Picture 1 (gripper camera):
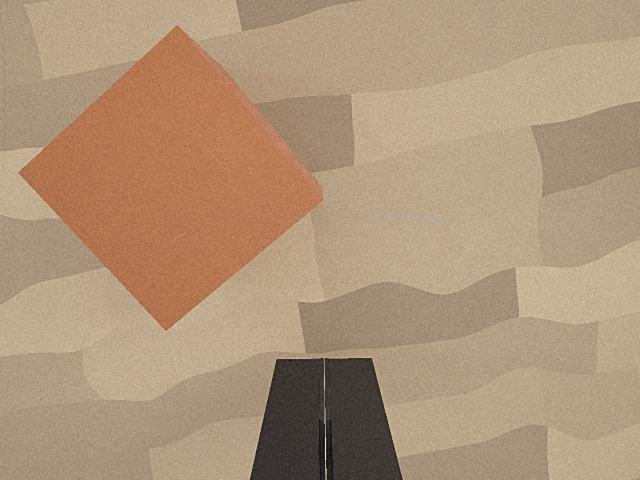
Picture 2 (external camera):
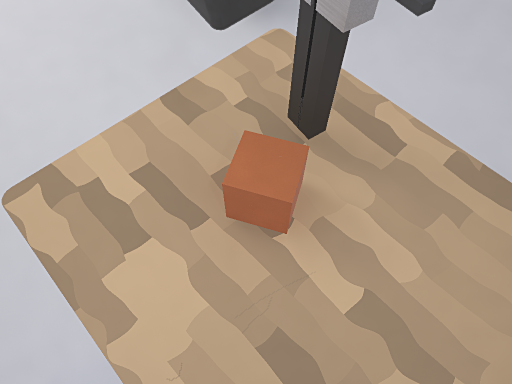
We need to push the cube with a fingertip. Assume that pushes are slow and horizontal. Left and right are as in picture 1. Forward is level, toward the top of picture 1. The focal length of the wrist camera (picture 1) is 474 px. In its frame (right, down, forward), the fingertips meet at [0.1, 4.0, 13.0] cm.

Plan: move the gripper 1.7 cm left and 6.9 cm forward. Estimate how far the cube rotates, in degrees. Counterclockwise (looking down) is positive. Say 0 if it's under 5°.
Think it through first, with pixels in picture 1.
The push goes from [324, 384] to [257, 127].
In picture 1, it goes mostly up.
The center of mass is at [198, 181]. Projected to the push's height, it's at [205, 179].
The push's line passes right of the center of mass.
Pushing up, right of the center of mass, turns it counterclockwise.
Answer: 39
